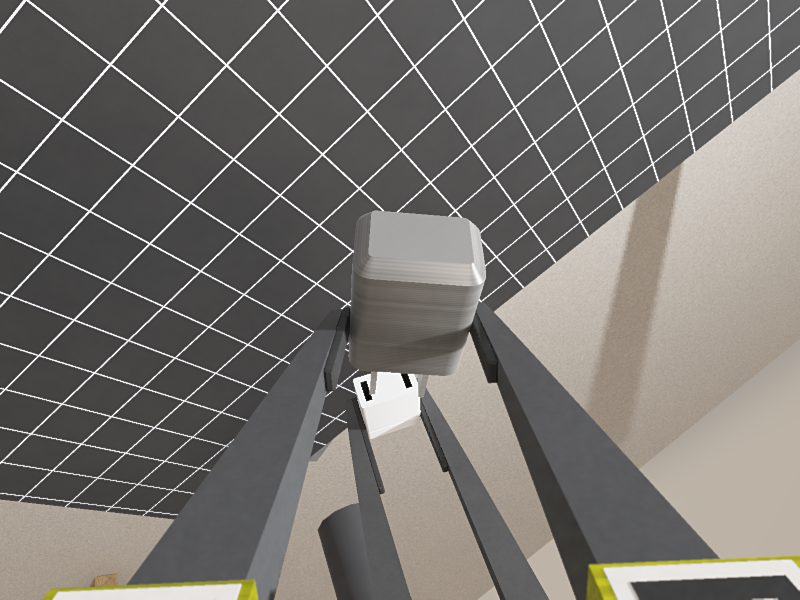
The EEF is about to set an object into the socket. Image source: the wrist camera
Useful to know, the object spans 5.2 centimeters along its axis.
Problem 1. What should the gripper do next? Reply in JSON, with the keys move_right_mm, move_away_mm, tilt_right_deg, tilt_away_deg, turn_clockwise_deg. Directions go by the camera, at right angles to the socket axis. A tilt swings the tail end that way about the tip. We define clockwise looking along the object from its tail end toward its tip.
{"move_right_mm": -2.9, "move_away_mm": 10.7, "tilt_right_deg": -8, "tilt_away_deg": -4, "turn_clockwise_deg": -19}
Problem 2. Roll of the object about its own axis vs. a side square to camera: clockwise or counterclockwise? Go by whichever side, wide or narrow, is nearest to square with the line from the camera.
counterclockwise
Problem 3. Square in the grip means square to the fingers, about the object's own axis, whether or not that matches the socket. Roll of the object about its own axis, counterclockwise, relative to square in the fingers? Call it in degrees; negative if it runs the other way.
-2
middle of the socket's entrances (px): (386, 384)
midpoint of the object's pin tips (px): (396, 386)
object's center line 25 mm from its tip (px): (406, 326)
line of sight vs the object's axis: 33°
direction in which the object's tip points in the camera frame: [-0.09, 0.67, 0.73]
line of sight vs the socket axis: 28°
